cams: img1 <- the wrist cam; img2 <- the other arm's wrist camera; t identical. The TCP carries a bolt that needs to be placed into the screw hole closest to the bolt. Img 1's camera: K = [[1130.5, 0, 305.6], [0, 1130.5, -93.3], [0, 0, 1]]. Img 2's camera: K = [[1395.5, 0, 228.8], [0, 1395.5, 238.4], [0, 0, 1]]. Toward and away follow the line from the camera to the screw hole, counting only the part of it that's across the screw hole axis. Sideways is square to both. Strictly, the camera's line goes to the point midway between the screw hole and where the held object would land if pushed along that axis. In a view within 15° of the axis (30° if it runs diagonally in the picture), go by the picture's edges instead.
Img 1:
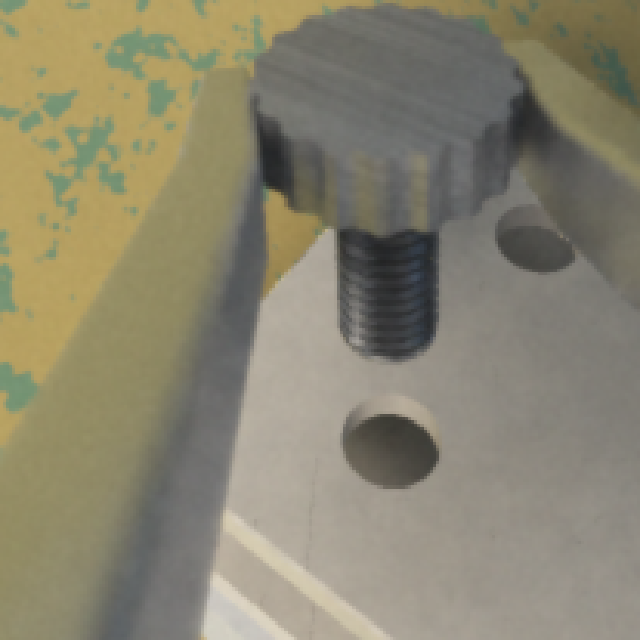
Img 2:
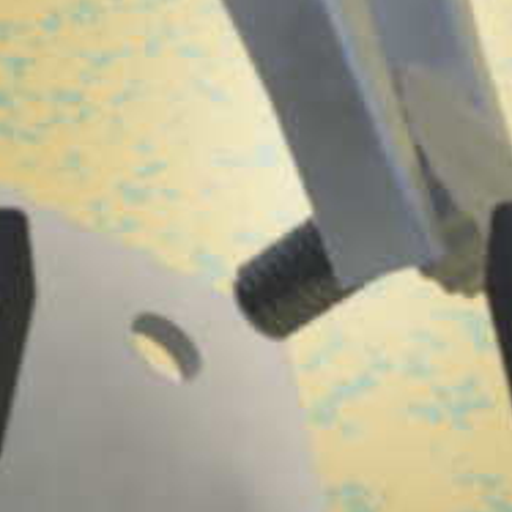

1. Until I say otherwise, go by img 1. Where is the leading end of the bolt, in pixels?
(388,327)
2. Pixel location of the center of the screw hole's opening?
(391,439)
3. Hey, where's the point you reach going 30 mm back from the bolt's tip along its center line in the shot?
(384,73)
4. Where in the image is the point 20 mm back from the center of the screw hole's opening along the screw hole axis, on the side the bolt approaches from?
(395,320)
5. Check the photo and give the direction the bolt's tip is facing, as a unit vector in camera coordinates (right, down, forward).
[0.04, 0.90, 0.43]
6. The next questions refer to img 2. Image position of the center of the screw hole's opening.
(167,346)
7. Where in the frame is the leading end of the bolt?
(259,304)
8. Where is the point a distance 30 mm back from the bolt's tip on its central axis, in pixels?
(474,158)
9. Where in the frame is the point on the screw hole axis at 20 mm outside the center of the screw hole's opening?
(276,236)
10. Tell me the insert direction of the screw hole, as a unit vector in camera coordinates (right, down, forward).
[-0.62, 0.64, 0.45]
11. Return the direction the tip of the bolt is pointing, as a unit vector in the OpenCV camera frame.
[-0.71, 0.51, 0.48]
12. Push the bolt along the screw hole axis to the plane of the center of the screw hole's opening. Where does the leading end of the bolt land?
(189,374)
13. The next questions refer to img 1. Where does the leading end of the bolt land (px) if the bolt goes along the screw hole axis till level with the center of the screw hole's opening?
(386,402)
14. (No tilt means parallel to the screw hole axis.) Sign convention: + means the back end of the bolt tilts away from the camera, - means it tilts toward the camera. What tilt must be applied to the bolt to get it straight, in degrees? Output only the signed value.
-9.2
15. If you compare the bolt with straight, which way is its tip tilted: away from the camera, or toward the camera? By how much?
Toward the camera, 9.2 degrees
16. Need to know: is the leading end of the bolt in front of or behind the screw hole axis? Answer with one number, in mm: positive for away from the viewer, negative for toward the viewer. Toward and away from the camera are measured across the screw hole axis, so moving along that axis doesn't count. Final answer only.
4
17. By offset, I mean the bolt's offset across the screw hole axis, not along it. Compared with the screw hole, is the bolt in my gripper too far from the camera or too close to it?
It's too far from the camera.
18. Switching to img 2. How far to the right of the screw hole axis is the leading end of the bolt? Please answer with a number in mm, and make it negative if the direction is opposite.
4
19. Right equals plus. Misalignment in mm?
4 mm
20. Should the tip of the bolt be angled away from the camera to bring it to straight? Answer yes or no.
no
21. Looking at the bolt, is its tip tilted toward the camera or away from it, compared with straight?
away
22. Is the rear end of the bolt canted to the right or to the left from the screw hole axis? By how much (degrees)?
Right, 9.2°
